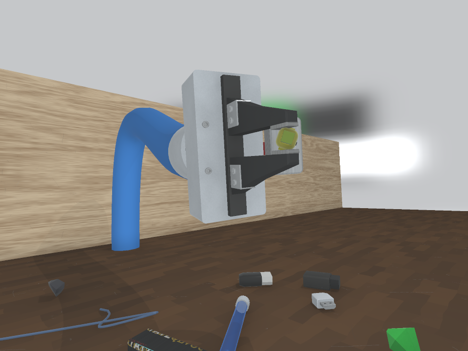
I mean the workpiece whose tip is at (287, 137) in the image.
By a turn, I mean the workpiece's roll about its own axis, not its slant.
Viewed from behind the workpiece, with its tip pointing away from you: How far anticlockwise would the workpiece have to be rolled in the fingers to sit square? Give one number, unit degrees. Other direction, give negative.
-21
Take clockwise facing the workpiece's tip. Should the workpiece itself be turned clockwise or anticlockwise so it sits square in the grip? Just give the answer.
Anticlockwise
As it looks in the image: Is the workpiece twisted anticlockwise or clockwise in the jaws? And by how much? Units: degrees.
Clockwise, 21 degrees
